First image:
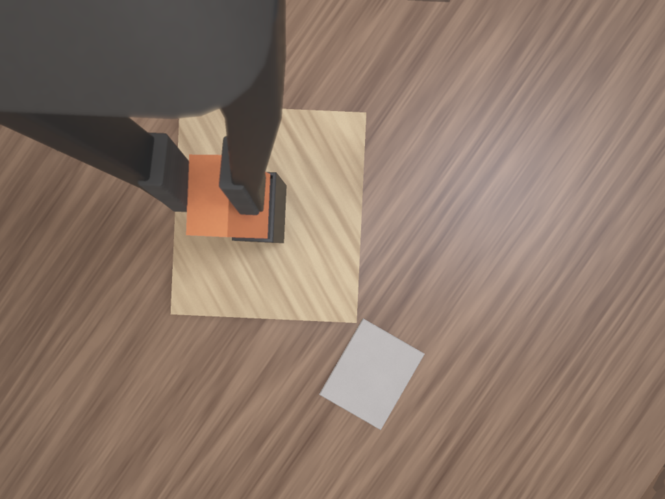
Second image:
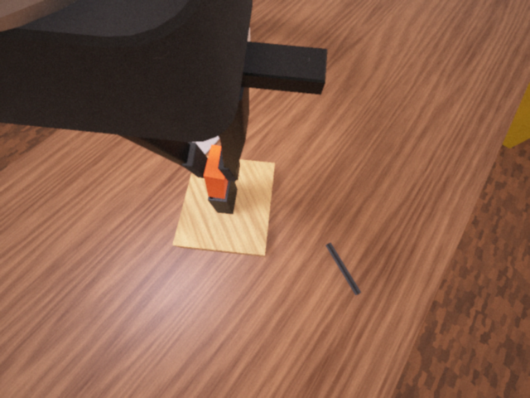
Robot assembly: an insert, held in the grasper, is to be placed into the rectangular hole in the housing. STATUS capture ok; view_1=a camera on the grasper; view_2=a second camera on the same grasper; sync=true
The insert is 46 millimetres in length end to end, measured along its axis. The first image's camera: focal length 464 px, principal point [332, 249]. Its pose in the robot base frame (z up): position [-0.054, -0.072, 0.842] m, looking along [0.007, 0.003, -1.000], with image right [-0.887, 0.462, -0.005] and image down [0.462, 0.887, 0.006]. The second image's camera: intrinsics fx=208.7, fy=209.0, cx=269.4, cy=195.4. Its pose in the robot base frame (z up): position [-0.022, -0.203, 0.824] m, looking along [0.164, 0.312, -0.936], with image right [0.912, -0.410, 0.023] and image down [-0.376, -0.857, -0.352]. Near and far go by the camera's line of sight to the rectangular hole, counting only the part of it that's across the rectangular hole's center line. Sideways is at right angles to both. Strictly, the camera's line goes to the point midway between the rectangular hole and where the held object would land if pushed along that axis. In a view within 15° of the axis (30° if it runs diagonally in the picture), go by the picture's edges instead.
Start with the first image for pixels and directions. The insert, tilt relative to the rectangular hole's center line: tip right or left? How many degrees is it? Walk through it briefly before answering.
Tip at [252, 205]
30 mm back along its center line: [225, 199]
If it were straight, that would be at [238, 198]
The difference has a component of 13.0 px left
At about 2.54 px/mm, that's 13.0 / 2.54 = 5.1 mm
Its tail end leans asin(5.1 / 30) = 10° that way, so its tip points right
Answer: right, 10°
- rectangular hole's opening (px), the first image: [253, 206]
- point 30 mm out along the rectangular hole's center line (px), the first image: [241, 199]
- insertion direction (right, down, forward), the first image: [0.00, -0.01, 1.00]
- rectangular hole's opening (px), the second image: [220, 185]
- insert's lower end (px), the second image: [219, 184]
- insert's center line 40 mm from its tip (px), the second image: [217, 165]
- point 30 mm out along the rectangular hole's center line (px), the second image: [213, 172]
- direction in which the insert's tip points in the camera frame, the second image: [-0.19, 0.34, 0.92]
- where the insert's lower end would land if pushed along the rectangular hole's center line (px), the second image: [220, 185]
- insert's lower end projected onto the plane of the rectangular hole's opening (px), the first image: [253, 206]
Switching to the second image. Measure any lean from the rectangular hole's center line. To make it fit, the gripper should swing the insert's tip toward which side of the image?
Right
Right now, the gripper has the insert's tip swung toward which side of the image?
Left
